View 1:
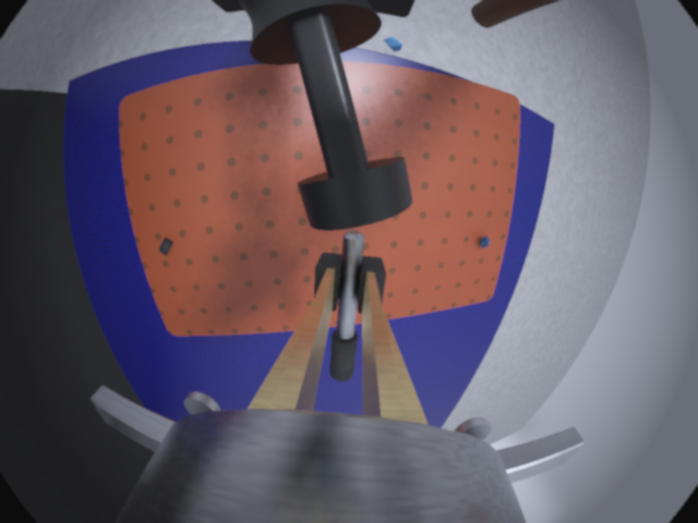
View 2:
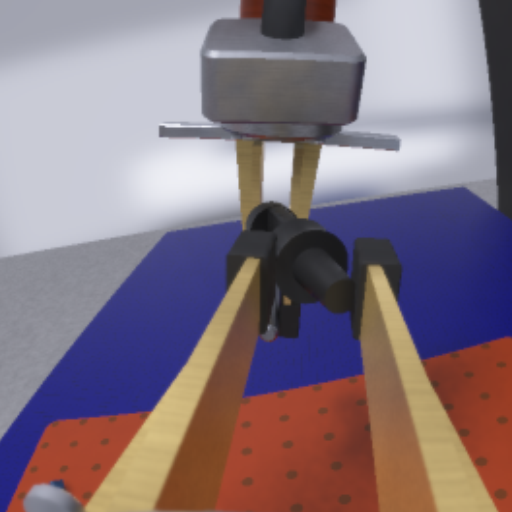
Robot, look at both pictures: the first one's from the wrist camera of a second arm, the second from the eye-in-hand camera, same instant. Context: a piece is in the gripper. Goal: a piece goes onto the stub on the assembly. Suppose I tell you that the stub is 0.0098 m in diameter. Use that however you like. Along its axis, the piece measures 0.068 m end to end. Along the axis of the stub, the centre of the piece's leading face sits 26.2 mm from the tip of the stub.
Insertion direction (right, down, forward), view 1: [-0.08, 0.91, 0.42]
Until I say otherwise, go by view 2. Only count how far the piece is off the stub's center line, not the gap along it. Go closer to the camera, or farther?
Farther.
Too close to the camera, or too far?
Too close.
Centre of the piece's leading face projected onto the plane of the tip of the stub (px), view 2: [272, 209]
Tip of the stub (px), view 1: [354, 232]
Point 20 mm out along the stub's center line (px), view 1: [358, 188]
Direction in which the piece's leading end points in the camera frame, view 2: [-0.35, -0.29, 0.89]
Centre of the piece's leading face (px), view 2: [269, 225]
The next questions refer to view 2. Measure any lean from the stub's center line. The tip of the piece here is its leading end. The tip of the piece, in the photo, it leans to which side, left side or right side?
left
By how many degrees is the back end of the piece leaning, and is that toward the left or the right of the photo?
18°, toward the right.
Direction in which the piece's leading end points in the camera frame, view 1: [0.23, 0.89, 0.40]
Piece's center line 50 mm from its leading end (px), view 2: [316, 272]
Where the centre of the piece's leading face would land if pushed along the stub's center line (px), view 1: [349, 323]
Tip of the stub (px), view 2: [268, 335]
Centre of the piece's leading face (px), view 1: [360, 211]
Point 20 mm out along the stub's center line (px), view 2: [266, 356]
